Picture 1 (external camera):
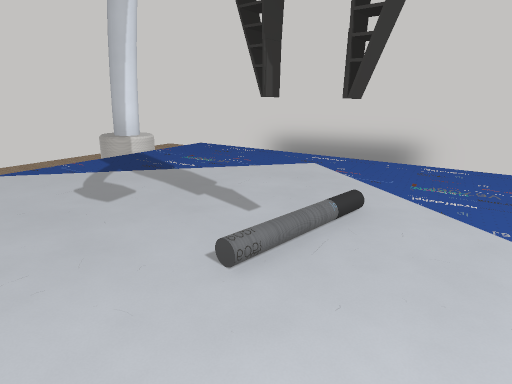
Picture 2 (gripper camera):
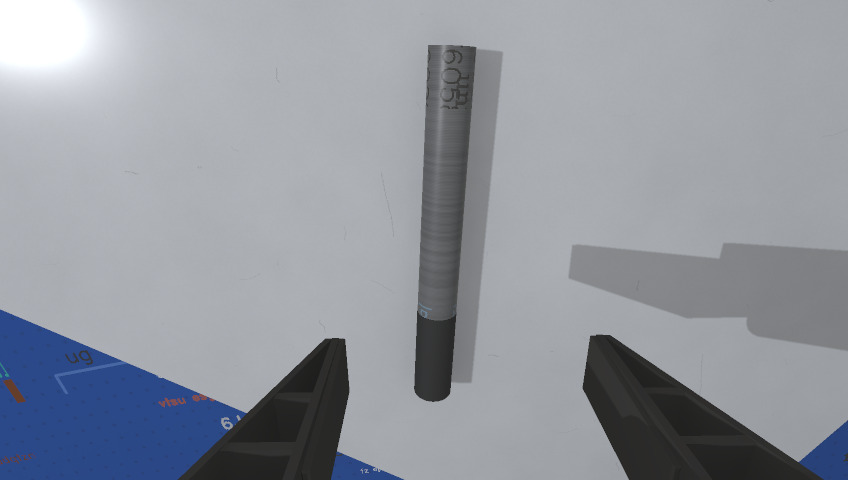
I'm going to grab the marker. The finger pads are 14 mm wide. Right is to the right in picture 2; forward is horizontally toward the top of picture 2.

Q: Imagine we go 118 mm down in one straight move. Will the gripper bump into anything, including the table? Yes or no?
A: Yes
